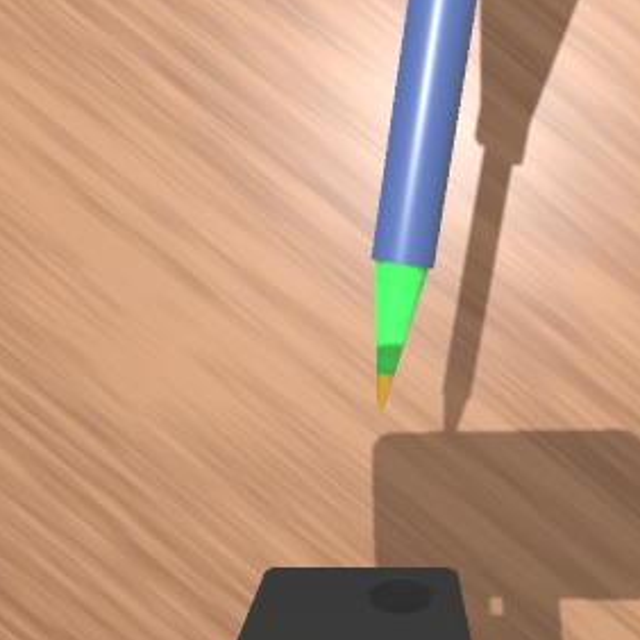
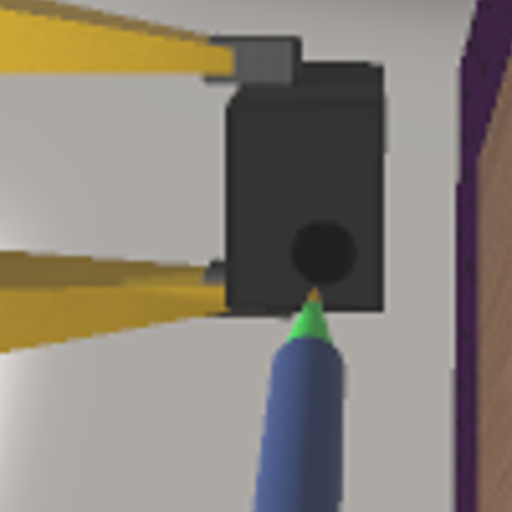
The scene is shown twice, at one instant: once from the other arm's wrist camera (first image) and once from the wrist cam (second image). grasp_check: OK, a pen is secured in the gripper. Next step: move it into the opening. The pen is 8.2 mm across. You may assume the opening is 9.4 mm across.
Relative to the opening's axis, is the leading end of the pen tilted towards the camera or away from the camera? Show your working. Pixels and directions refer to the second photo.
Leading end at [314, 292]
30 mm back along its center line: [304, 421]
If it were straight, that would be at [301, 380]
The difference has a component of 41.8 px away from the camera
At about 9.43 px/mm, that's 41.8 / 9.43 = 4.4 mm
Its back end leans asin(4.4 / 30) = 8° that way, so its leading end points towards the camera
=> towards
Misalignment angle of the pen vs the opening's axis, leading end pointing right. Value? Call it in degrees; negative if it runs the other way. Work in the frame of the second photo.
-2
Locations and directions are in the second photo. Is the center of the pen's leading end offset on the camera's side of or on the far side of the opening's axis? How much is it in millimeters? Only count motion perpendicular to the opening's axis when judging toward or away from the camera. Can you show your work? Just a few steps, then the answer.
The second photo: leading end at [314, 292], opening at [323, 253]
The first photo: leading end at [380, 408], opening at [400, 593]
Let g be the gap along the axis, d the offset away from the second photo's camera, and s the offset to the right in the second photo
s ≈ -0.6 mm
In the second photo it looks 4.8 mm out along the axis: 0.27 g + 0.96 d = 4.8
In the first photo it looks 23.3 mm out along the axis: 0.86 g - 0.05 d + 0.52 s = 23.3
Solving: g = 27.3 mm, d = -2.7 mm
=> camera's side, 2.7 mm
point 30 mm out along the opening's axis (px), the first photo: [401, 389]
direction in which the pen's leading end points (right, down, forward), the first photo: [-0.15, 0.97, 0.18]
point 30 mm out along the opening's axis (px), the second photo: [314, 320]
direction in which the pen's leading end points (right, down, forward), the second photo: [0.00, -0.23, 0.97]
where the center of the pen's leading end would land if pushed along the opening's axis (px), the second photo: [322, 234]
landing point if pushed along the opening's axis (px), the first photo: [381, 594]
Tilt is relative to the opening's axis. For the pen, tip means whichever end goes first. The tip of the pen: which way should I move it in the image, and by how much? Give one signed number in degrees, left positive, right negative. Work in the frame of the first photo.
-9°
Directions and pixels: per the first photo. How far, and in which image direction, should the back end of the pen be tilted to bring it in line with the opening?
9° to the left
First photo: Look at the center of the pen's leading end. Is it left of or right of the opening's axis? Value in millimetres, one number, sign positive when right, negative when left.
-2.8
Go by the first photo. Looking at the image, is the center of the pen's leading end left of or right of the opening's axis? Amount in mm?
left, 2.8 mm
